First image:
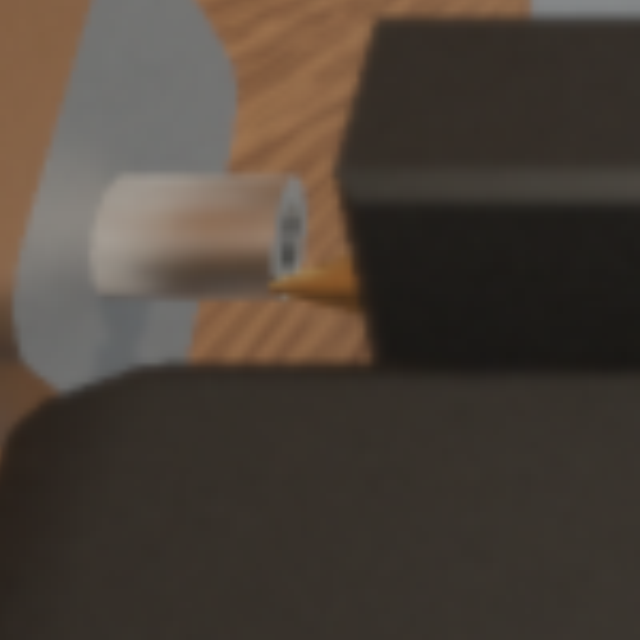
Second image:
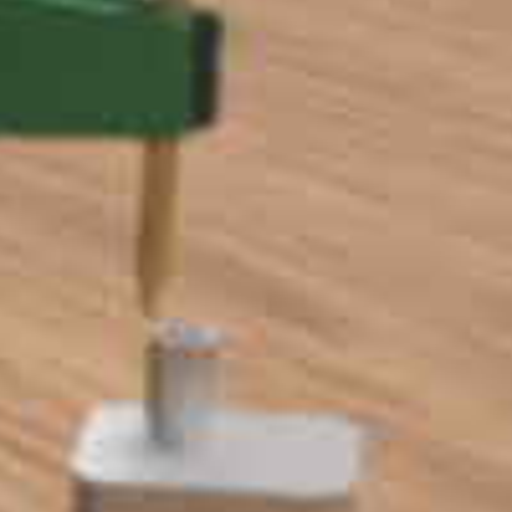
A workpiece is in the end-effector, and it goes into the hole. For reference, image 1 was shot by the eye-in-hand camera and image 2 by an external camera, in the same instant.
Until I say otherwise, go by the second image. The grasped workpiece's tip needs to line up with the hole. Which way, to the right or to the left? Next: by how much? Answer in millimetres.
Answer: 4.7 mm right
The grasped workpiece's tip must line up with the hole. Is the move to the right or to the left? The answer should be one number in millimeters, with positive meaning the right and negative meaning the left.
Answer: 4.7
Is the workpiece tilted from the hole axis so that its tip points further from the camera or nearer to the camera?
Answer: nearer
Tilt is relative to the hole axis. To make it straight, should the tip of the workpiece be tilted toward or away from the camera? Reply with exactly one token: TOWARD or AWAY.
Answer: AWAY
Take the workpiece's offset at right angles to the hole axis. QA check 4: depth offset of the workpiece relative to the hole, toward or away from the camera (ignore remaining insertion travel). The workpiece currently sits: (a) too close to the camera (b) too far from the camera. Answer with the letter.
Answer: b
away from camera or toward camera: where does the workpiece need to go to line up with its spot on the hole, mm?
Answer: toward camera, 4.3 mm
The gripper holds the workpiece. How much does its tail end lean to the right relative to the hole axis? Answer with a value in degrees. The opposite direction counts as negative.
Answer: 2
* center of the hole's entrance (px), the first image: (290,237)
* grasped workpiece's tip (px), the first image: (268,286)
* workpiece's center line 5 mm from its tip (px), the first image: (334,283)
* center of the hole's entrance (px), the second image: (183,334)
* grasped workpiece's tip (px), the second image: (147,323)
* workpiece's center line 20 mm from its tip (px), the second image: (159,171)
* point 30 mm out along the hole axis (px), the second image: (195,105)
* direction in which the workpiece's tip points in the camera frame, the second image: [-0.08, 0.99, 0.13]
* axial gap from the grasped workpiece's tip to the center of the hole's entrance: 0.2 mm
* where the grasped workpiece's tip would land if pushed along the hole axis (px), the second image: (147,324)
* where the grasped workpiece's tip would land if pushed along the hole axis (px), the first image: (266,286)
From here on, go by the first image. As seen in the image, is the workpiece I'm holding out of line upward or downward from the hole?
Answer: downward
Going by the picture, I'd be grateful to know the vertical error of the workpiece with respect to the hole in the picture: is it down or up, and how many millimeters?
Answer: Down, 3.6 mm
